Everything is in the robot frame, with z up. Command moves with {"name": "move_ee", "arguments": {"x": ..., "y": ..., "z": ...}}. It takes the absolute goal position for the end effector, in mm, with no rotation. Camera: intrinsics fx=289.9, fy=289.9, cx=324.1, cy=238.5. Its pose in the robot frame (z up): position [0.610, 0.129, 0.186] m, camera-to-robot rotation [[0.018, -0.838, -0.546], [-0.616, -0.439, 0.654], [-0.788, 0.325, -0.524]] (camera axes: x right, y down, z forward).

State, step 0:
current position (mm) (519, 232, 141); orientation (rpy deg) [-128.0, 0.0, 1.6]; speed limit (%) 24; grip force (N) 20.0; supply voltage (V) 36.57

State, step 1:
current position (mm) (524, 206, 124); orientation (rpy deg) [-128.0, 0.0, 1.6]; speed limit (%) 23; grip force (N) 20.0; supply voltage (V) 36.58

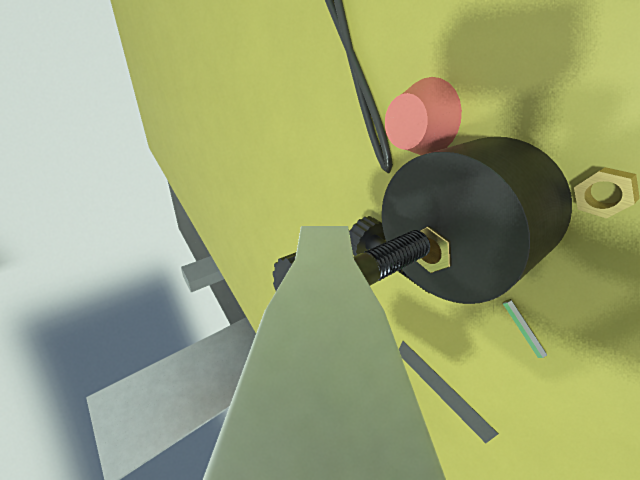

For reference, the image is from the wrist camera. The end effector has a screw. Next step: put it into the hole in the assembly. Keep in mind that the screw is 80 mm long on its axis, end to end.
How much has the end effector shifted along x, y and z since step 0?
(5, -26, -17)

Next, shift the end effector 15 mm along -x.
{"name": "move_ee", "arguments": {"x": 509, "y": 206, "z": 124}}

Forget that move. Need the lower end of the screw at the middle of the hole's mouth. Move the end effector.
{"name": "move_ee", "arguments": {"x": 517, "y": 203, "z": 116}}
